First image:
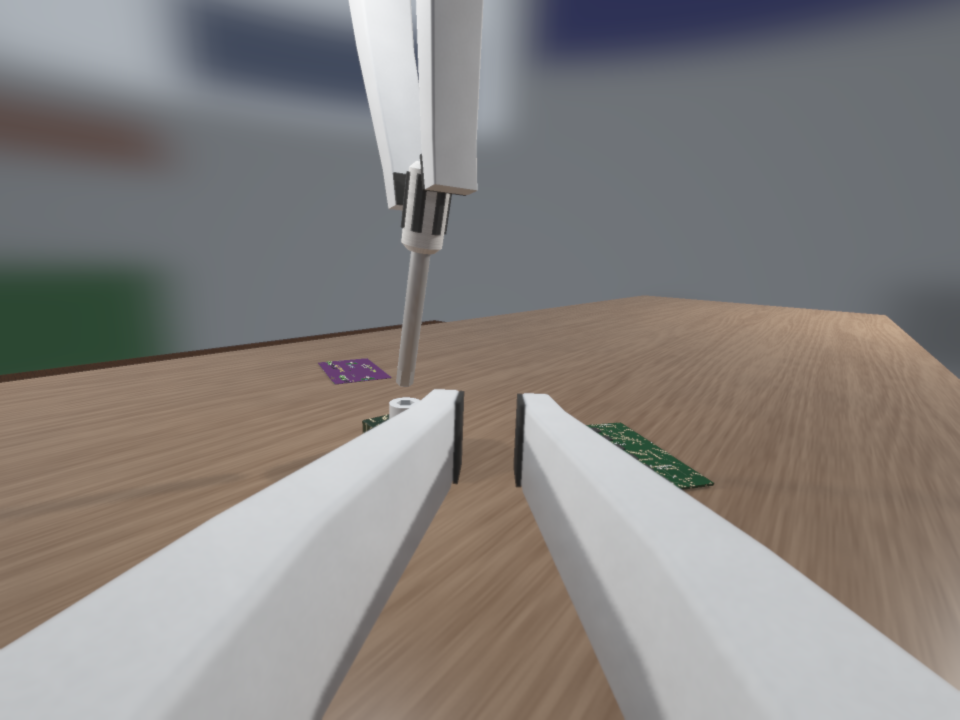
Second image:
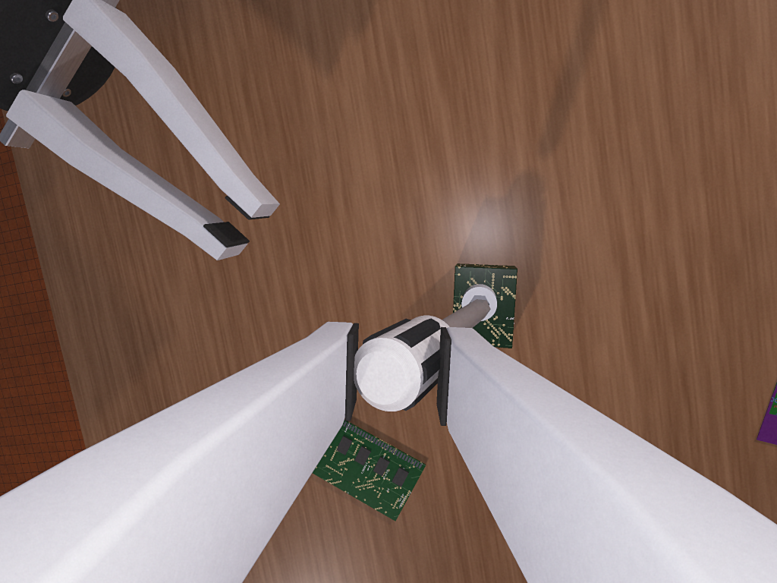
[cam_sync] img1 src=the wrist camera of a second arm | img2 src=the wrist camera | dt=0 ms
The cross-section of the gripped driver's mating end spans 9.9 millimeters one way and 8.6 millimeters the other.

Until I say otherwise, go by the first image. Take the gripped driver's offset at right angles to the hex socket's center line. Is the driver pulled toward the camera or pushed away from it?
pushed

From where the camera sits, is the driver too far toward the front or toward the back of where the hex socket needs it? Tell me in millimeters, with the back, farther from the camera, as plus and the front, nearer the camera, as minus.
+1 mm

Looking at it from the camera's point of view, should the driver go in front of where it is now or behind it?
front

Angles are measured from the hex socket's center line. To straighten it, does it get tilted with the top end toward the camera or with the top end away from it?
Top away

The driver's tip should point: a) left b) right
b

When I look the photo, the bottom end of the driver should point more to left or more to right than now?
right
